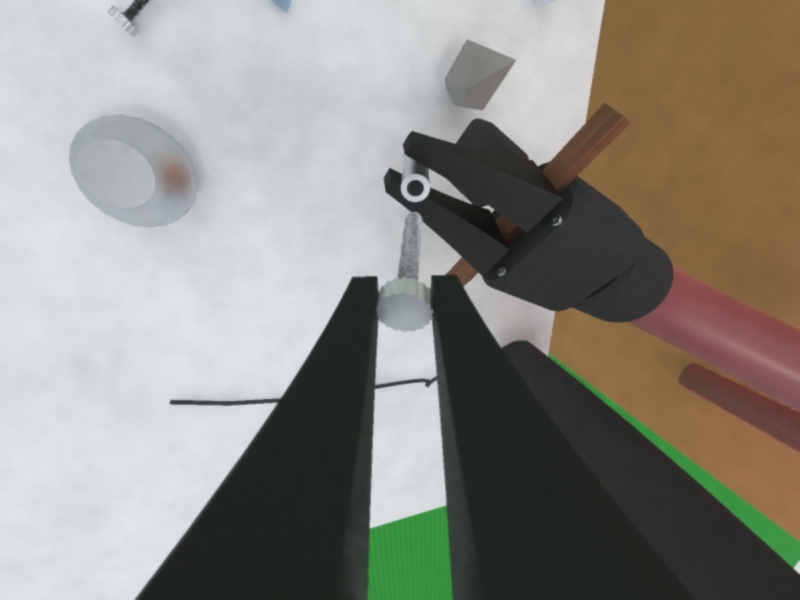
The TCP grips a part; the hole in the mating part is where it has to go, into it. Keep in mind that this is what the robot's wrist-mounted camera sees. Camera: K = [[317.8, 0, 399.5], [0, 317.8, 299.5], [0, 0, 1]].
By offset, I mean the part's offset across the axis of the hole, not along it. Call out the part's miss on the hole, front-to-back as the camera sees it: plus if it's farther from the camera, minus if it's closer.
+0.7 mm

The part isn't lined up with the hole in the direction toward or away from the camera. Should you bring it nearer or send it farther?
Nearer

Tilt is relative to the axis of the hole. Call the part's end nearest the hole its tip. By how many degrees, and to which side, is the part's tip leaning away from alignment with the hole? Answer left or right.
3 degrees, right
